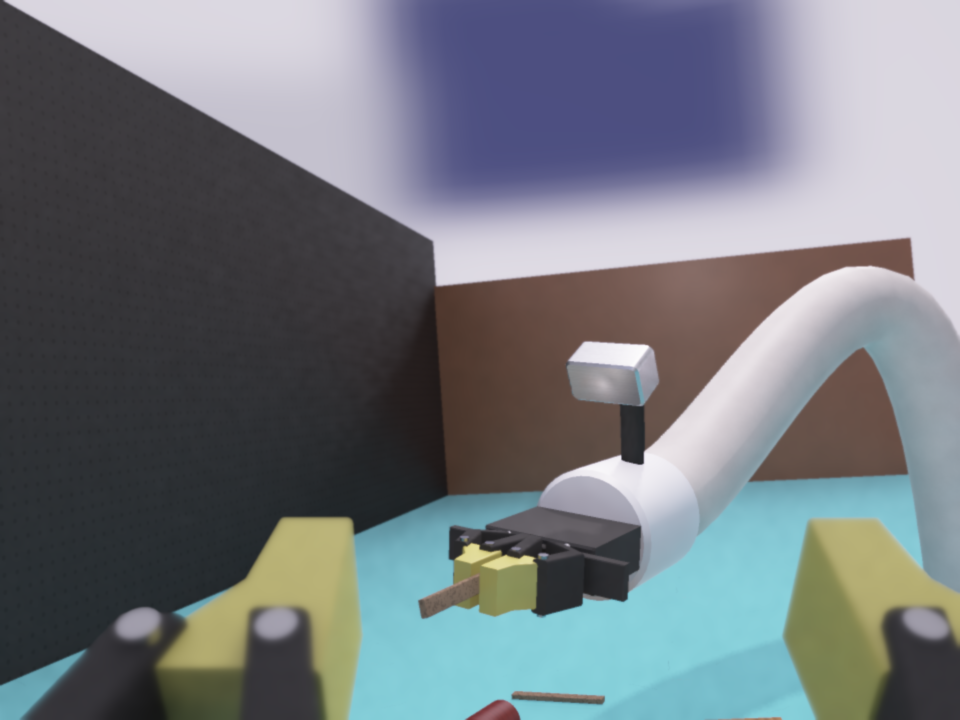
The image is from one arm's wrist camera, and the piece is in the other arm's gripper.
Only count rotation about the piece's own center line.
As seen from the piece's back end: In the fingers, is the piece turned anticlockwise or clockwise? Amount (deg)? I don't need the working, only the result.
Clockwise, 15°

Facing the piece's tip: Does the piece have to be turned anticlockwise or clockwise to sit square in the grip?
Clockwise

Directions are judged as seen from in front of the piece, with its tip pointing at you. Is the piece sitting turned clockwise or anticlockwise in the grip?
Anticlockwise

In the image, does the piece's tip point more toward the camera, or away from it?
Toward
